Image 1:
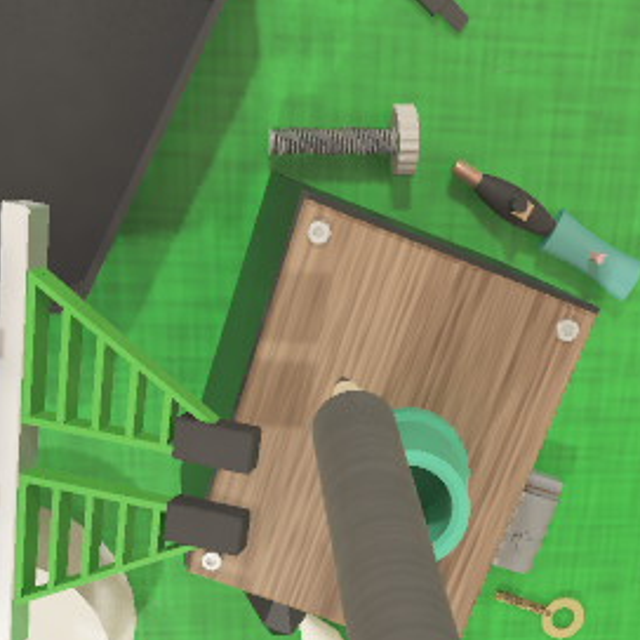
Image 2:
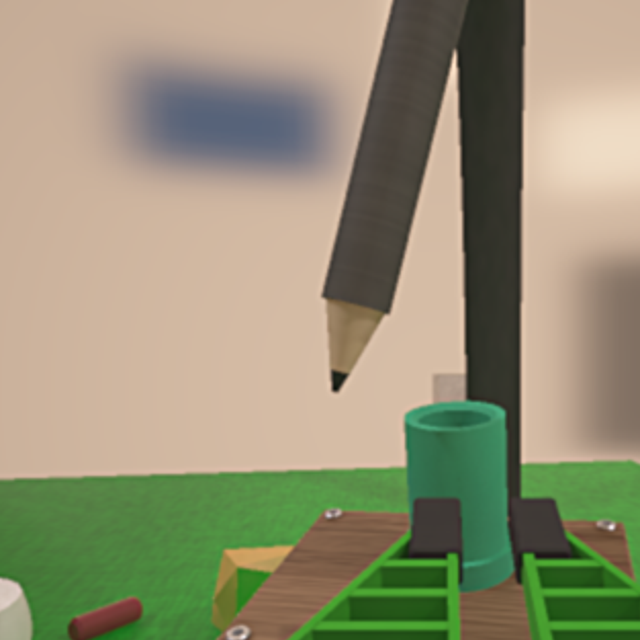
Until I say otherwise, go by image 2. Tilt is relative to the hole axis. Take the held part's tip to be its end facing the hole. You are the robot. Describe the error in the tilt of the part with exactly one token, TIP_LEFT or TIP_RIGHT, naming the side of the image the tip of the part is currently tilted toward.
TIP_LEFT

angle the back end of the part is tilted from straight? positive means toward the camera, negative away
-10°

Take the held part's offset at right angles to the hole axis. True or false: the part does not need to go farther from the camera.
False

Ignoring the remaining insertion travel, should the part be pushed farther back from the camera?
Yes.

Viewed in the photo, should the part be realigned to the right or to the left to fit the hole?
Right
